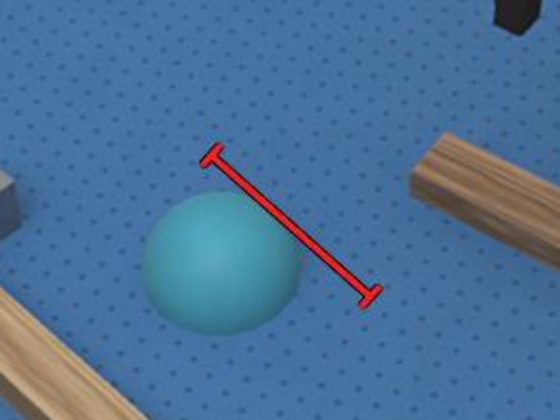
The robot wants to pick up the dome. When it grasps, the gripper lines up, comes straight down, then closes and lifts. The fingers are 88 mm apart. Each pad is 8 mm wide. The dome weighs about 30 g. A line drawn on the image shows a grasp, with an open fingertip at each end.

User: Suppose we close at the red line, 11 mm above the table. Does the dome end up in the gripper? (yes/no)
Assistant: no
